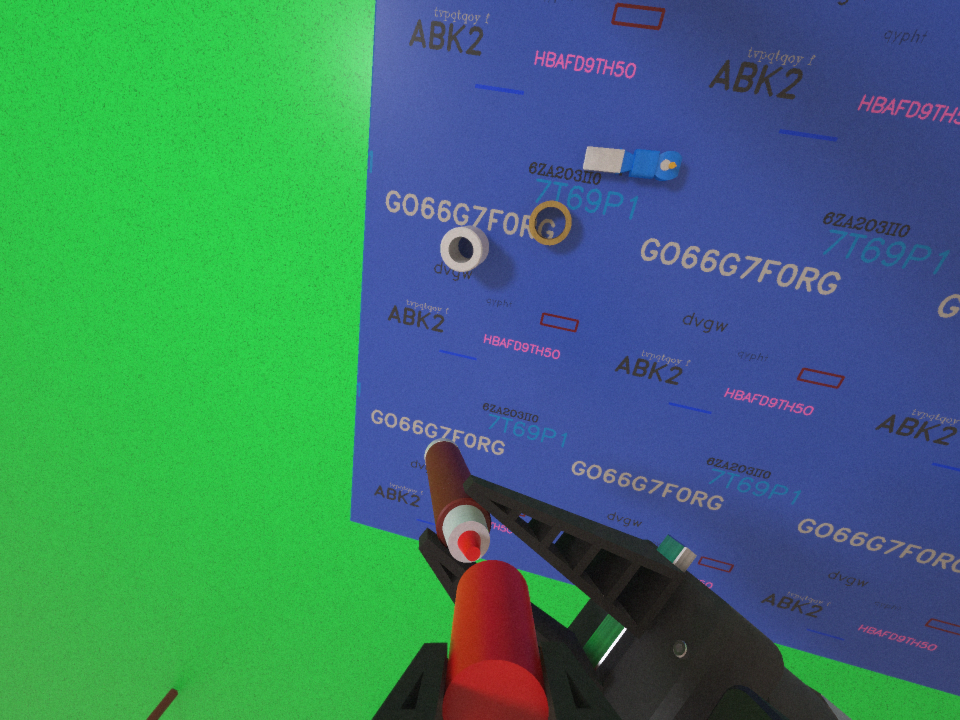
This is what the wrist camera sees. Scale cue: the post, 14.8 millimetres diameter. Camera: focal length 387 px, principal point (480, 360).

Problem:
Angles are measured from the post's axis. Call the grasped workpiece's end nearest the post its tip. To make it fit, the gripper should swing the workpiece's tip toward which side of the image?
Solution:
Left

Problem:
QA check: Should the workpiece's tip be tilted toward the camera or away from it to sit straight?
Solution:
The tip should be tilted 4° toward the camera.

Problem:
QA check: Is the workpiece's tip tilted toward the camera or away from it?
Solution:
The tip is tilted 4° away from the camera.

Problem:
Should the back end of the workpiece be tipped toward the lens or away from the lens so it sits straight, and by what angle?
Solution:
Away from the lens, 4°

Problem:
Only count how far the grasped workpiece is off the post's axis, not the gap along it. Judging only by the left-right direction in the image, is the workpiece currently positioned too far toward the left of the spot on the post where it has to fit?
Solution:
No

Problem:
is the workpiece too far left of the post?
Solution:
no
